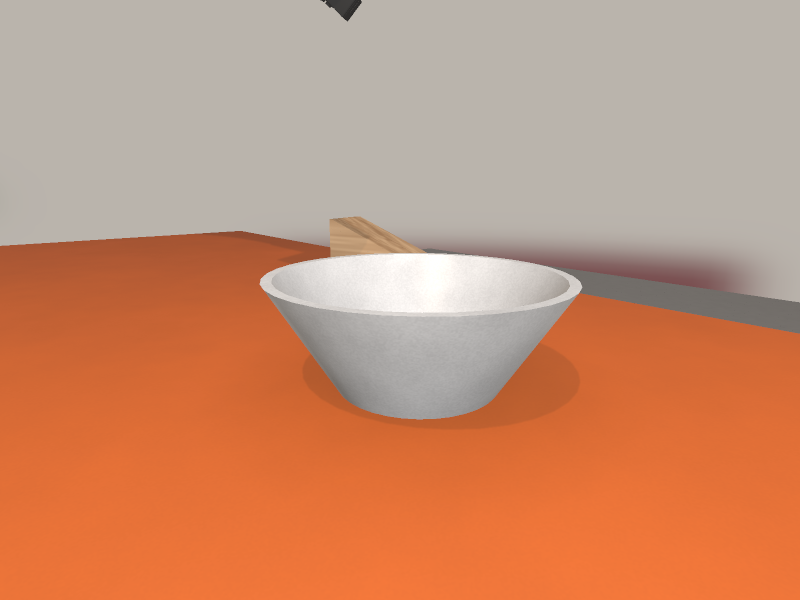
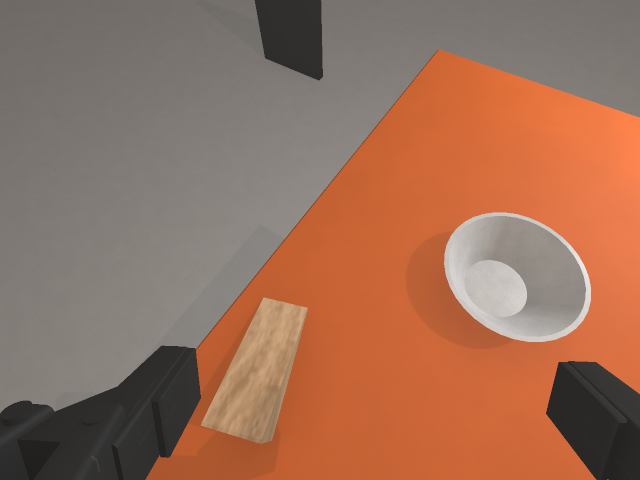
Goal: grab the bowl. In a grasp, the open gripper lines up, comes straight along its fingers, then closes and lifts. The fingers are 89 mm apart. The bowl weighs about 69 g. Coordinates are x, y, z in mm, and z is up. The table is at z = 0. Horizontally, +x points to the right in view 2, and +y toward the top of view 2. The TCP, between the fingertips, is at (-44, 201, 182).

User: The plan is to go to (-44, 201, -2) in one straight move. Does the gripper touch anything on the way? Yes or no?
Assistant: Yes
